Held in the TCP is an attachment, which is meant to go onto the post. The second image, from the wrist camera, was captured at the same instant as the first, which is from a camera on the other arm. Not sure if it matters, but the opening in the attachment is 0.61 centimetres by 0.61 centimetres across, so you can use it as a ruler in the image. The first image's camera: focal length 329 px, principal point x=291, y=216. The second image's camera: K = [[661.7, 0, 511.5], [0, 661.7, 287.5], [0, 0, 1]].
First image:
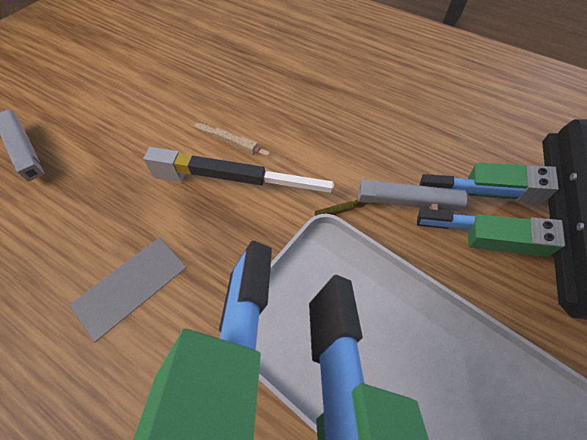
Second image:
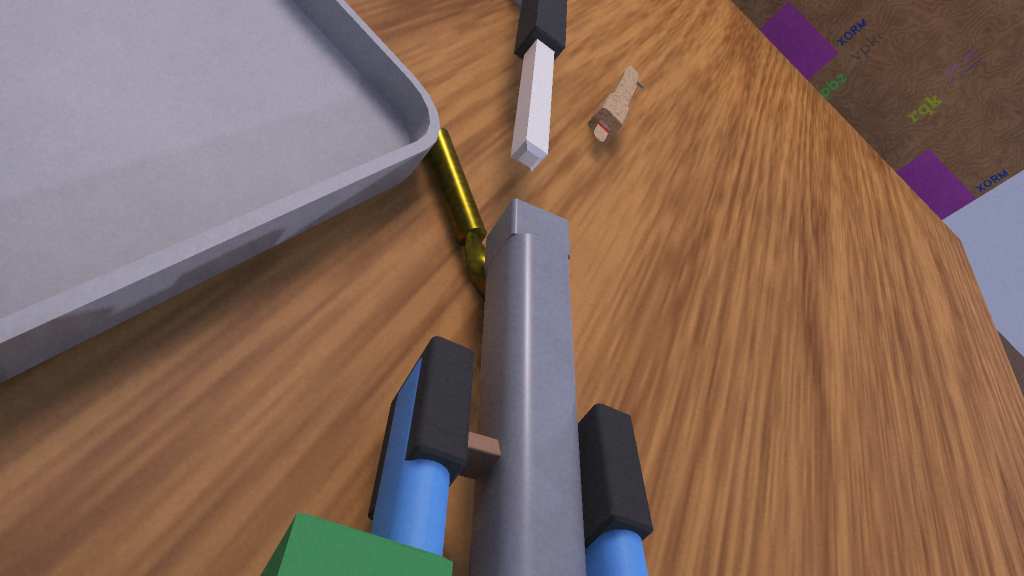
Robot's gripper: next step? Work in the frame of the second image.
Swing the attachment's tail end 3.4 degrees left and 2.0 degrees towards the camera, pivoting on its leading end. Twist it 8.1 degrees clockwise, as seen from its tail end. Shift the attachment 1.0 mm left and 3.6 mm towards the camera. Then guide it straight on.
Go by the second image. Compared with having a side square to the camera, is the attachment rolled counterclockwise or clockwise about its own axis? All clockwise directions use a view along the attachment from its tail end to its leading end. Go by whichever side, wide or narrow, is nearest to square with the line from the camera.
Clockwise
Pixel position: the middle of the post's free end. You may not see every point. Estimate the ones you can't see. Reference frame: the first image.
x=333, y=187
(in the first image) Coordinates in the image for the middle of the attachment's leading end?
x=359, y=190
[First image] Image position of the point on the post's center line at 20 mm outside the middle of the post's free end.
x=361, y=191
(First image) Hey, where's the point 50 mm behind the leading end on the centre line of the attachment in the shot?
x=429, y=197
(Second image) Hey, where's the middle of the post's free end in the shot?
x=528, y=159
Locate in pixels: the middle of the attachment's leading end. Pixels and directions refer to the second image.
x=526, y=229
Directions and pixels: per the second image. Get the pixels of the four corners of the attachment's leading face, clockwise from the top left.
x=513, y=196, x=570, y=220, x=538, y=259, x=484, y=238
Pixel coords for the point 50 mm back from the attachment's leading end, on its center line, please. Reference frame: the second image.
x=526, y=454
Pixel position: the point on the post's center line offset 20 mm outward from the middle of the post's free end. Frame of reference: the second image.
x=523, y=216
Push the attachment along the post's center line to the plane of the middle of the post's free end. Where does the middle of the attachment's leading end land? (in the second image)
x=531, y=173
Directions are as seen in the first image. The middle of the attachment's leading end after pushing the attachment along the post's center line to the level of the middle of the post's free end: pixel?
x=333, y=186
